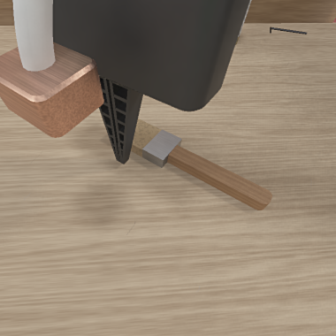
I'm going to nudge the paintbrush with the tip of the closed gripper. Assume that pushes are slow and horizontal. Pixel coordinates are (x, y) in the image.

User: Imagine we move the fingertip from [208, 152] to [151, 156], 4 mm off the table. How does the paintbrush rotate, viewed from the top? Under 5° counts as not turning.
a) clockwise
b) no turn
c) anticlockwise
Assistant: b
